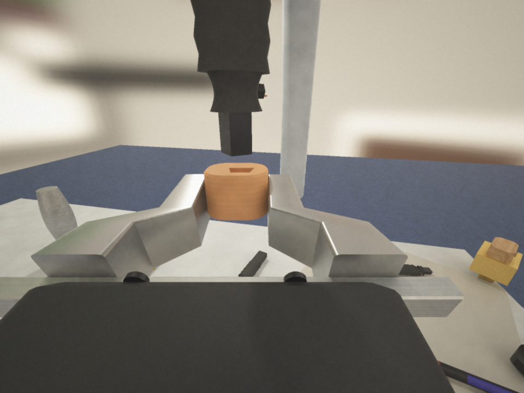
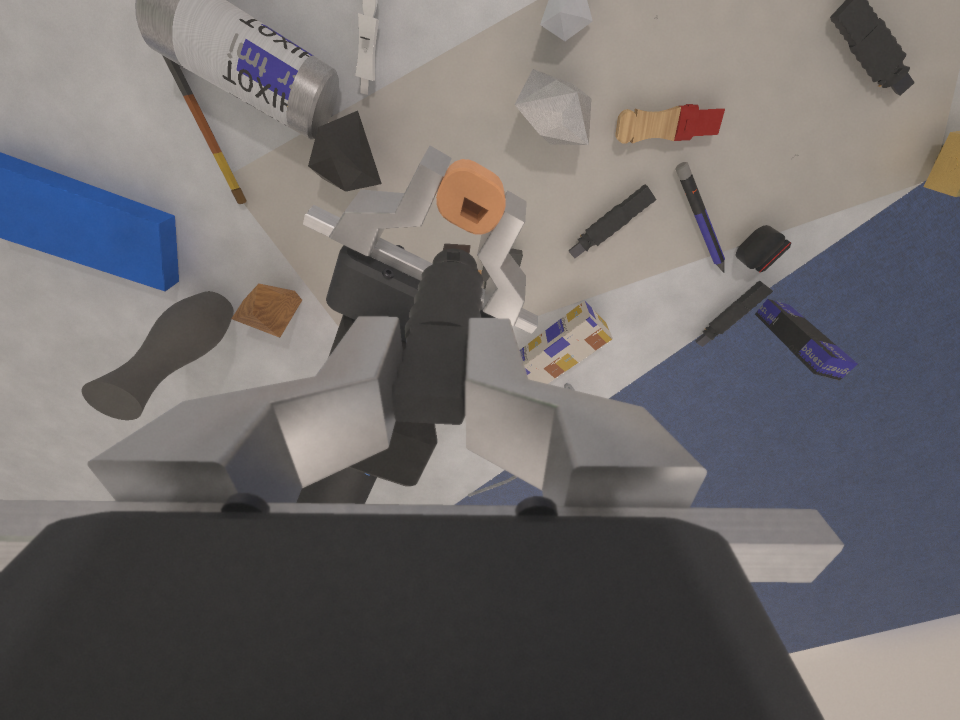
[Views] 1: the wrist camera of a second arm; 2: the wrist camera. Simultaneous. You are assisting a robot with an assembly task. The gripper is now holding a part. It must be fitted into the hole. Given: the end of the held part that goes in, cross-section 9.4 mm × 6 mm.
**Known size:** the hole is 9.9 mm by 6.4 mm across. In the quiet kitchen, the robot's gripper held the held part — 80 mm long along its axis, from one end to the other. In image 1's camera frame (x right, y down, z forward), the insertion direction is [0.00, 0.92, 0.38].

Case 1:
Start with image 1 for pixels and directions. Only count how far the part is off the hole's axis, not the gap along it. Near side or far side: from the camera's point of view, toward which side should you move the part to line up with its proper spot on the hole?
Far side

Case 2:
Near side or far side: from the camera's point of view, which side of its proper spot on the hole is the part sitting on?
Near side

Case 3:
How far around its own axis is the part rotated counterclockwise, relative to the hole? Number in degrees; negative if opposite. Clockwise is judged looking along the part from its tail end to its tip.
+25

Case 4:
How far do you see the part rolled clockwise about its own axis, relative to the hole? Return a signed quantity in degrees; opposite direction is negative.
-25

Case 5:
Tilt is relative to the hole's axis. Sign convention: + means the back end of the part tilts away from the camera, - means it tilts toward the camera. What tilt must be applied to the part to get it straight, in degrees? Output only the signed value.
+2

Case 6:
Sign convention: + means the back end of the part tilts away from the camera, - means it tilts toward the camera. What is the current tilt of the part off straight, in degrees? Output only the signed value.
-2
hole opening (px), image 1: (240, 170)
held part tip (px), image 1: (238, 153)
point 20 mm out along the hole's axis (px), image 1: (238, 113)
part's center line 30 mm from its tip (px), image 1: (233, 34)
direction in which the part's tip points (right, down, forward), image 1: [0.00, 0.91, 0.42]
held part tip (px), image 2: (457, 251)
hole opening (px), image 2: (472, 211)
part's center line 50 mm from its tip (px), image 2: (443, 329)
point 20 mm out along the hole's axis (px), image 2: (470, 229)
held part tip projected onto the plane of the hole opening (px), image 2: (458, 243)
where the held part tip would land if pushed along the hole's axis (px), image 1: (239, 180)
